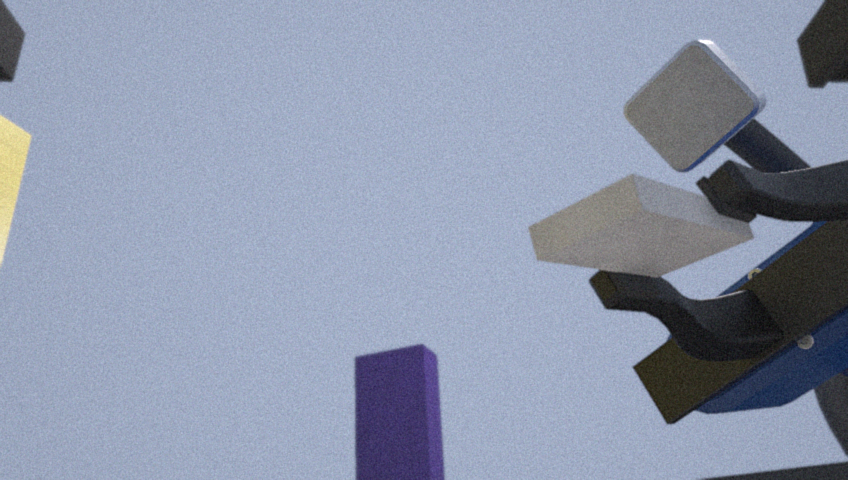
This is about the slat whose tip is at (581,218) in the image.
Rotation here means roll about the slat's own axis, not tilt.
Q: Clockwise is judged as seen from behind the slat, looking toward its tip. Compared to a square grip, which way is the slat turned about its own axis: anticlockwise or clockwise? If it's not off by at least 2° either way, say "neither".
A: Anticlockwise
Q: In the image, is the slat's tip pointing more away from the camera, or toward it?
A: Toward
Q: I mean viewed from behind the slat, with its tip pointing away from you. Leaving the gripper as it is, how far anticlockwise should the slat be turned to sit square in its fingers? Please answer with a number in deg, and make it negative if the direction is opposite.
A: -17
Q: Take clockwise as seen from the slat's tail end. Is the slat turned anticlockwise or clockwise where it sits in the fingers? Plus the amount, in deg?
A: Anticlockwise, 17°
